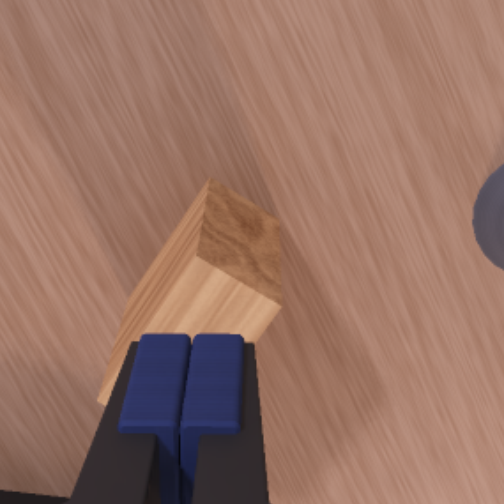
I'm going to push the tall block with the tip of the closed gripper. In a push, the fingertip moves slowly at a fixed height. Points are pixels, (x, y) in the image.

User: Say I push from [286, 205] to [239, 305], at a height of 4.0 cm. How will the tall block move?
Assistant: It slides, and turns clockwise by about 10° (seen from above).
